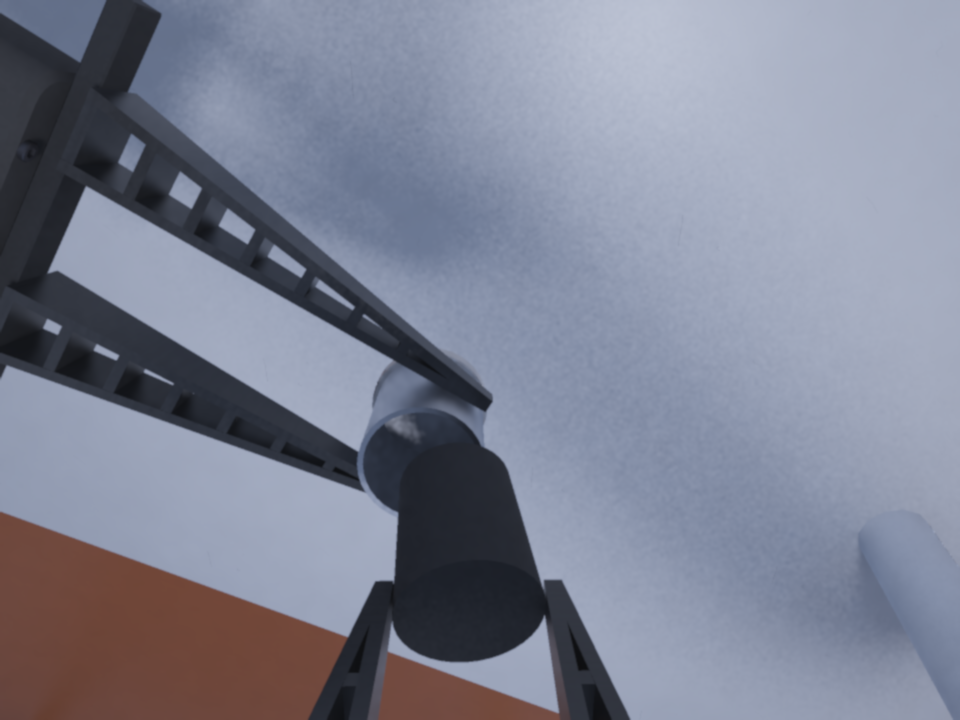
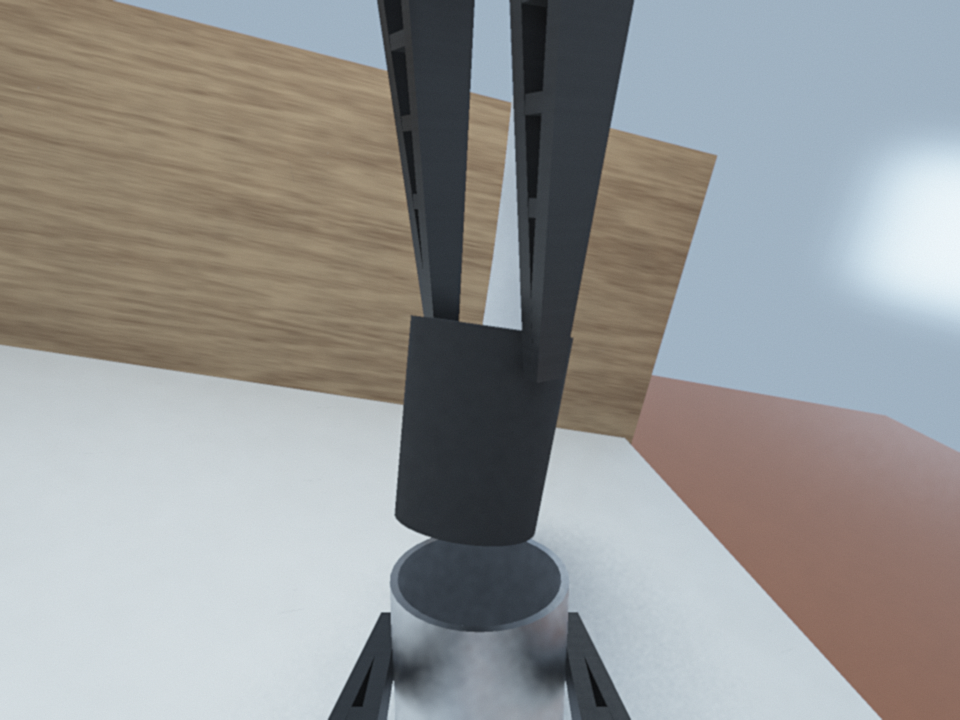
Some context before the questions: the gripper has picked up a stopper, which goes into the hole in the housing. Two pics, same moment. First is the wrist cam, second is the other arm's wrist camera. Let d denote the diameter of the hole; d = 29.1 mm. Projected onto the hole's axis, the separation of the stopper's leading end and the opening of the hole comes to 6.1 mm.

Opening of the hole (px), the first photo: (421, 466)
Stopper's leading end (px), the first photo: (455, 486)
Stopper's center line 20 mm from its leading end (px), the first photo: (462, 548)
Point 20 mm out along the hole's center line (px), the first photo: (415, 508)
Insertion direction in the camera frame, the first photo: [-0.02, -0.32, 0.95]
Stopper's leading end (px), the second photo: (464, 520)
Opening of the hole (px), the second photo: (479, 574)
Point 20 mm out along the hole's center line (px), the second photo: (479, 471)
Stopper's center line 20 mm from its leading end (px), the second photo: (479, 416)
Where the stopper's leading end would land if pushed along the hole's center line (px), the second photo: (465, 549)
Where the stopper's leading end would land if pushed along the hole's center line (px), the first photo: (455, 474)
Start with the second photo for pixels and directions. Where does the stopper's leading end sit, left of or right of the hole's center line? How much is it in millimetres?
2.6 mm left
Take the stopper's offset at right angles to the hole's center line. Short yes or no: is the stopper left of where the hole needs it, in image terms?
Yes
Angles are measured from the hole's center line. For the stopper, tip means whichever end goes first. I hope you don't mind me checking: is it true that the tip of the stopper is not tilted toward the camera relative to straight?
No
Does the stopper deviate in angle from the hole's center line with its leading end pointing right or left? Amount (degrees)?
8° left
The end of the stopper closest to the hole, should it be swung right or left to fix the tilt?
It should be swung right.
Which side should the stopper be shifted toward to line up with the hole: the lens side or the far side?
the lens side
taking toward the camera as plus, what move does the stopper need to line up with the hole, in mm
+8.4 mm
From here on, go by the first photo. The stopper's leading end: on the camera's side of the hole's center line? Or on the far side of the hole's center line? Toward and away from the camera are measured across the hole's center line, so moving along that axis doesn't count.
Far side
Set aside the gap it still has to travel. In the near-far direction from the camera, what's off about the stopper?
It's too far from the camera.
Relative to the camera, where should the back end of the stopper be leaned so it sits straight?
Toward the camera
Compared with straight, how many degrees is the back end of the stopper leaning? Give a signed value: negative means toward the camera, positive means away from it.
+12°
